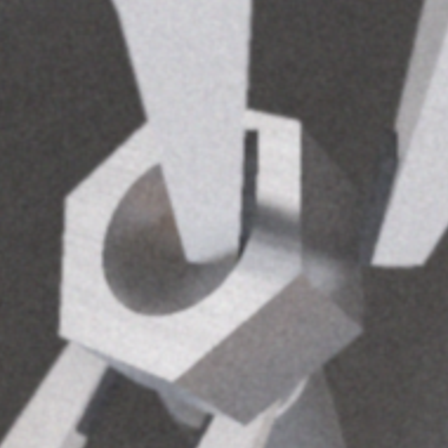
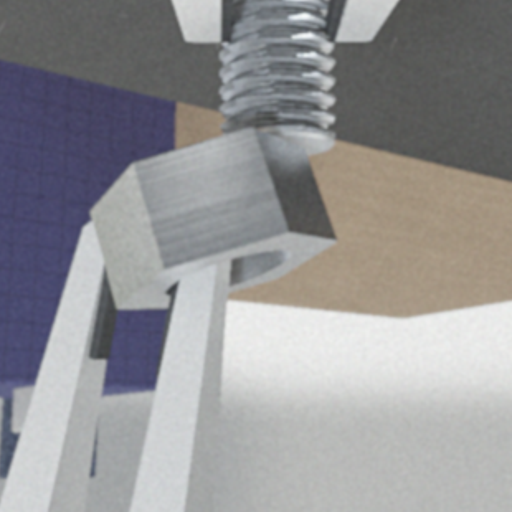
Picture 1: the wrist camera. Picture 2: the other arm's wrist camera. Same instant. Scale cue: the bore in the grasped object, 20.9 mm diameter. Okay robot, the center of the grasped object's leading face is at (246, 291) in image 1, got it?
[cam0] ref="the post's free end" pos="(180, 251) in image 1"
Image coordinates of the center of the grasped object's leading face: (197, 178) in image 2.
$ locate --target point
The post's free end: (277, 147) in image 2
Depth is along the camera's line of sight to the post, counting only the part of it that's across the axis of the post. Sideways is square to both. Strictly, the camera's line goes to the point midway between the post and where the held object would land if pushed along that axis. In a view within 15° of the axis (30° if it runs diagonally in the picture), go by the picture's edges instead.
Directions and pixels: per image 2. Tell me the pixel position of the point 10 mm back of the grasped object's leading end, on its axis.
(215, 234)

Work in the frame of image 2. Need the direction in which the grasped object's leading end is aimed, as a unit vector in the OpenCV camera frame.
[-0.29, -0.92, 0.27]

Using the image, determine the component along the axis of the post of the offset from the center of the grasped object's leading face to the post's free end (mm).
5.9

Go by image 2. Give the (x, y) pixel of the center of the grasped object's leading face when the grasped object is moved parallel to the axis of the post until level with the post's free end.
(197, 142)

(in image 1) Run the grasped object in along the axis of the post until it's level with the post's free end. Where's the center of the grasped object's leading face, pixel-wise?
(254, 310)

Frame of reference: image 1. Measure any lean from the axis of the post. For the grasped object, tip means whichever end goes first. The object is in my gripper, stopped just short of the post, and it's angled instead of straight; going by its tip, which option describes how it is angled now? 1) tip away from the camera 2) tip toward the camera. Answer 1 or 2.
2

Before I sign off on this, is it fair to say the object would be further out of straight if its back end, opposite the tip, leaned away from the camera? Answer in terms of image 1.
Yes

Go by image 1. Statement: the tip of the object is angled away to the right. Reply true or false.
true

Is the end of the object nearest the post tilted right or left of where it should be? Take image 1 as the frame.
right

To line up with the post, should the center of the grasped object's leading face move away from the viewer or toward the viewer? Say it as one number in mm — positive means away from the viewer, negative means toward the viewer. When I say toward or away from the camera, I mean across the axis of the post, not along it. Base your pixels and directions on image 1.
12.7

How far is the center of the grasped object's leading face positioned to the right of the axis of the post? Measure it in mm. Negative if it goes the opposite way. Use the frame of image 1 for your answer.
5.7

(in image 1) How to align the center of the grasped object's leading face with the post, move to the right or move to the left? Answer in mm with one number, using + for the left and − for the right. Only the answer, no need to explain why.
5.7
